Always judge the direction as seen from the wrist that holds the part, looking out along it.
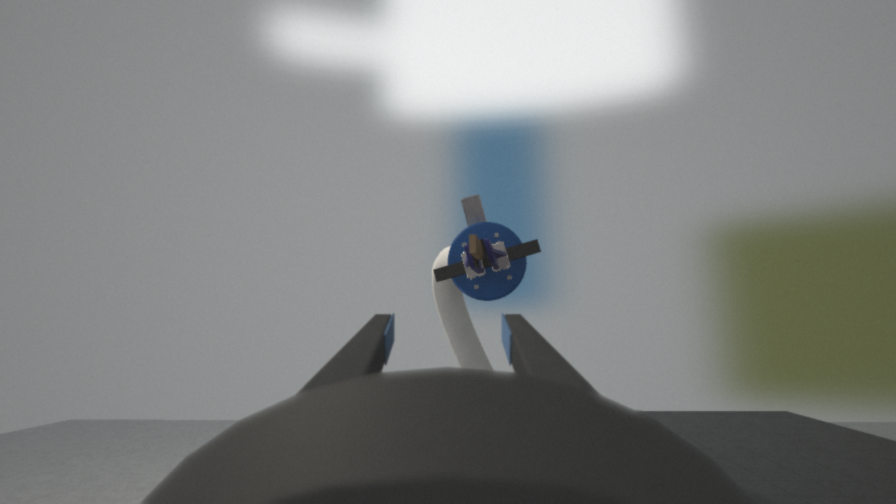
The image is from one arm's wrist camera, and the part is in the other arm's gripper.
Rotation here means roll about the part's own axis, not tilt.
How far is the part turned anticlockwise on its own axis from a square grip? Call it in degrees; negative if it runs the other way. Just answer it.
14
